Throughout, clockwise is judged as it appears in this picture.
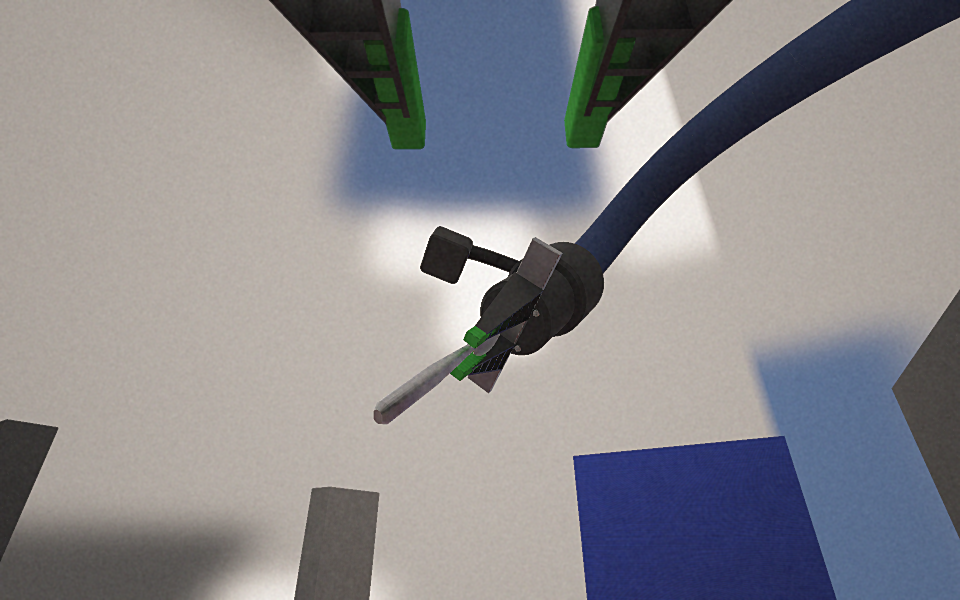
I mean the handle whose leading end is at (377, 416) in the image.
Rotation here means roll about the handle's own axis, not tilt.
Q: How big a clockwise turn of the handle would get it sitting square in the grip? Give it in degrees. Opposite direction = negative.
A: 19.1

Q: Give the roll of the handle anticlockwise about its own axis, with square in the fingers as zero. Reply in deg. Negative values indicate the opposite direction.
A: 19.1

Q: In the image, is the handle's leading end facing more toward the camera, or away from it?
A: Toward
